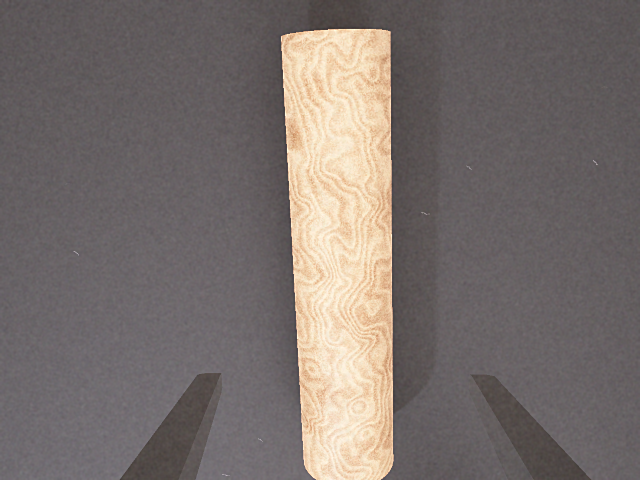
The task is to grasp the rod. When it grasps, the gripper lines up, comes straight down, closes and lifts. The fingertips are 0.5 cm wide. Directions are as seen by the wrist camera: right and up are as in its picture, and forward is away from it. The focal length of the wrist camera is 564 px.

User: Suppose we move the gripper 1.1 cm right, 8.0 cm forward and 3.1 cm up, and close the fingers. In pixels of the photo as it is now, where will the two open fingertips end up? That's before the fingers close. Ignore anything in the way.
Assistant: [288, 247] and [443, 248]

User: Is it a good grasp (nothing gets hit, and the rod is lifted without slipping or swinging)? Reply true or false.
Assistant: true
